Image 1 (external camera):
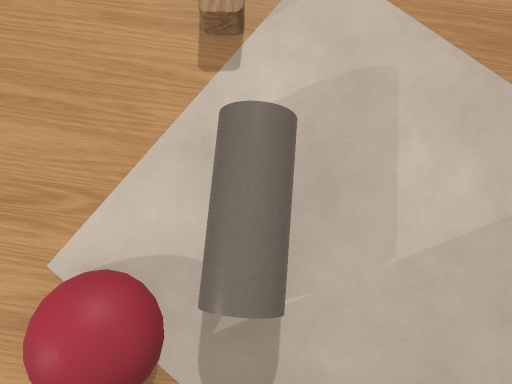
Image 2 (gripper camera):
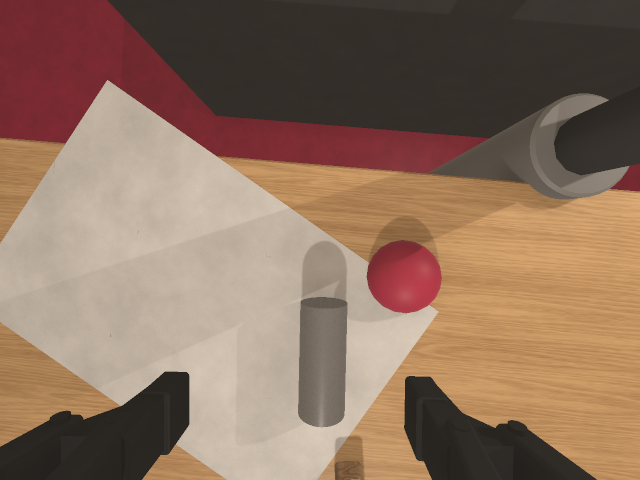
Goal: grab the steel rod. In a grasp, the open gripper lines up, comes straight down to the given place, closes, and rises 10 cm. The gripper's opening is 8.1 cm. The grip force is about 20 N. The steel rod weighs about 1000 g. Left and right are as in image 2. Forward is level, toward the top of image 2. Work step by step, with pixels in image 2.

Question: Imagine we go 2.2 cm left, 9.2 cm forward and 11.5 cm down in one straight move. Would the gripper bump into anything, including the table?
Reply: Path of the gripper's tip: (296, 401) to (281, 194)
Height above the table: 17.0 cm to 5.5 cm
Nothing is in the way.
Answer: No
